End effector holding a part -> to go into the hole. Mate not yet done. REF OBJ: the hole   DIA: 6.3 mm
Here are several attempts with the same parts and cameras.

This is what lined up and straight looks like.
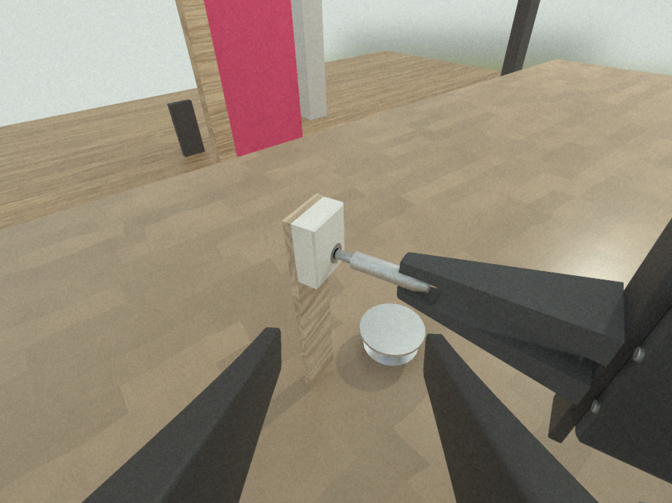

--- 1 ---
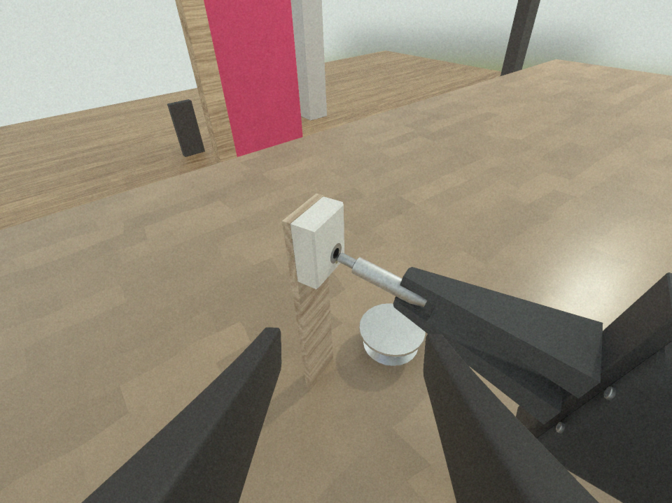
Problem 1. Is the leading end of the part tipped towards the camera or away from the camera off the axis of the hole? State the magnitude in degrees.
7° towards
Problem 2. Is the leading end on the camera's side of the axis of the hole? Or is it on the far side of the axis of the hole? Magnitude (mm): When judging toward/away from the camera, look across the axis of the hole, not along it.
4 mm to the far side
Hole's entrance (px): [336, 253]
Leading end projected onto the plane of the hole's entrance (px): [337, 256]
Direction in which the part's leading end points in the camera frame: [-0.85, -0.43, 0.31]
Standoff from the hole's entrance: 0 mm
